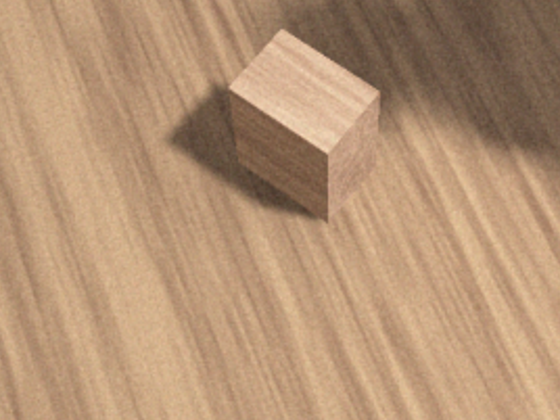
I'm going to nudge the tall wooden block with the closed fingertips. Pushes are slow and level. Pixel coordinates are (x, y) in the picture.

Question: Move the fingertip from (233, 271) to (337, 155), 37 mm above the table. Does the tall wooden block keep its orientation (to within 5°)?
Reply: No.
